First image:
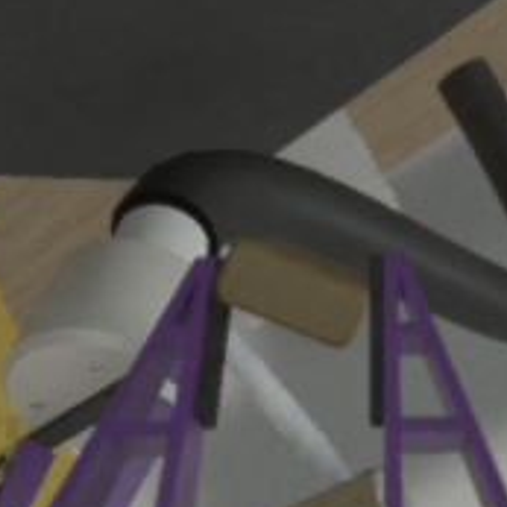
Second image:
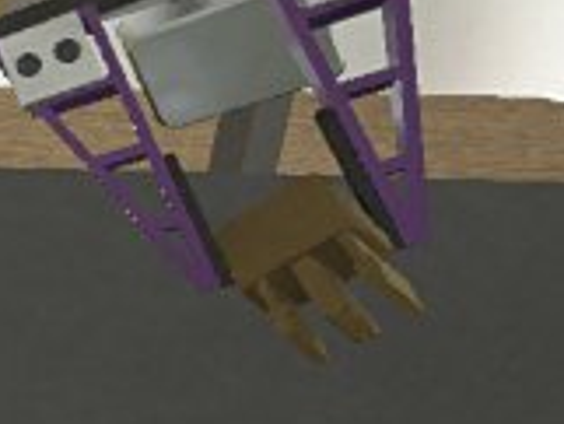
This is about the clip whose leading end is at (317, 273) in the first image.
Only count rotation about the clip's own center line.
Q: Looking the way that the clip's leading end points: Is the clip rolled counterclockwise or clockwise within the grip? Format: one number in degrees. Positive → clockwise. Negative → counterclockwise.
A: +24

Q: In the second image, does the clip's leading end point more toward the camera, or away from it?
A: Toward
